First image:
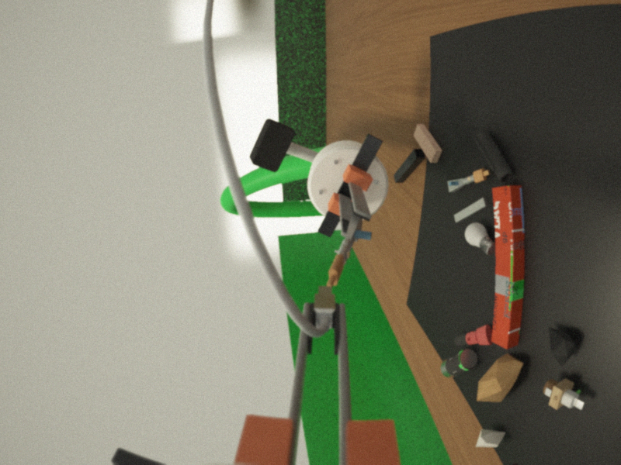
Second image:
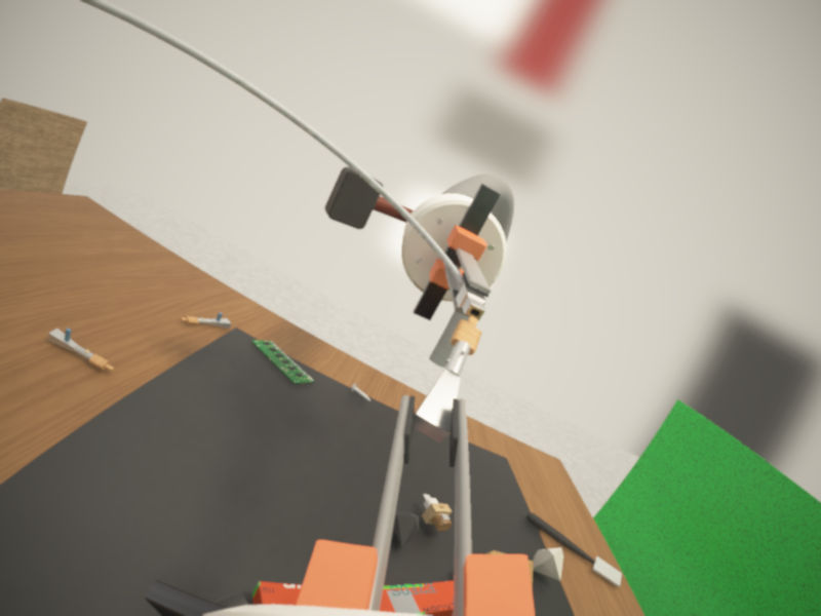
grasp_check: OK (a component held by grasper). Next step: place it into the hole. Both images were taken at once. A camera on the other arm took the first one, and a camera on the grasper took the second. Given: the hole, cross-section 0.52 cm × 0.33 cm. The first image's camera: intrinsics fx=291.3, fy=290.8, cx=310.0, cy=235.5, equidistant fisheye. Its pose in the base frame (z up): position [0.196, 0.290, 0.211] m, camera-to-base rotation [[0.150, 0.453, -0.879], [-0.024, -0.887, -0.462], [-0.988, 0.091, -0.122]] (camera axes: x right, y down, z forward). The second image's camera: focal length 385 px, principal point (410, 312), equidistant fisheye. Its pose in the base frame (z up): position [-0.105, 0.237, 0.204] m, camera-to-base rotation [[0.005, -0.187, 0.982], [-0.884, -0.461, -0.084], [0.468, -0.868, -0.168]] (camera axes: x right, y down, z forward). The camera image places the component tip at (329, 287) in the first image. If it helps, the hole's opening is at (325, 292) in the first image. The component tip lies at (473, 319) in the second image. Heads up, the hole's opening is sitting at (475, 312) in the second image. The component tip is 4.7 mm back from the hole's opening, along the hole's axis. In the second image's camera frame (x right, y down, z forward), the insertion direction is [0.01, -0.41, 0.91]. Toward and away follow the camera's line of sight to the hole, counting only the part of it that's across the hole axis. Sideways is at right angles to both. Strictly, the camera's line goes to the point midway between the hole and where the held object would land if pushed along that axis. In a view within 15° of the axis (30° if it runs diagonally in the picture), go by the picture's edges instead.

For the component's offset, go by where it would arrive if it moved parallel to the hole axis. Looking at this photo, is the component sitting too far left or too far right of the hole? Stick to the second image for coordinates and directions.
It's sitting too far left.
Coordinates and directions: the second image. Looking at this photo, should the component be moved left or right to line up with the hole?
It should be moved right.
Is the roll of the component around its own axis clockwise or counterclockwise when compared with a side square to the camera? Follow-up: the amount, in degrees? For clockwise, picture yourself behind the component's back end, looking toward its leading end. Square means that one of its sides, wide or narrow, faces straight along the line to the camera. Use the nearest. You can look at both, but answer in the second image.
Can't tell exactly from this view: somewhere between 34.0° clockwise and 5.0° clockwise. I'd look again from closer, or from another side.
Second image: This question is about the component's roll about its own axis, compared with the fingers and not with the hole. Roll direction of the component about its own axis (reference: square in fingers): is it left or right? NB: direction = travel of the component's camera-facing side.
Right
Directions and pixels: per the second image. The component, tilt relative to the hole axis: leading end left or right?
Right
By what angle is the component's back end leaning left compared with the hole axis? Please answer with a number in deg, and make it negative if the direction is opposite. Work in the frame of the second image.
21.7
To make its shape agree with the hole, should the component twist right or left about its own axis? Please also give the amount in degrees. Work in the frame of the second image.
Hard to tell from this view: probably between 22.0° left and 7.0° right. A closer look or another angle would help.
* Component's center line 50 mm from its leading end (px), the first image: (350, 235)
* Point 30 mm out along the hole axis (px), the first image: (325, 266)
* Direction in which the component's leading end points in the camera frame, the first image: [-0.34, 0.55, -0.76]
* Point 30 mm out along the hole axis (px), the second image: (485, 341)
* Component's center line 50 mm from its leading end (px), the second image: (445, 389)
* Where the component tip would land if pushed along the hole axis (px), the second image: (472, 315)
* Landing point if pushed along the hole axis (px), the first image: (328, 291)
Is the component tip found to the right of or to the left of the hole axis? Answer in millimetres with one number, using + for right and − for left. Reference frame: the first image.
2.1
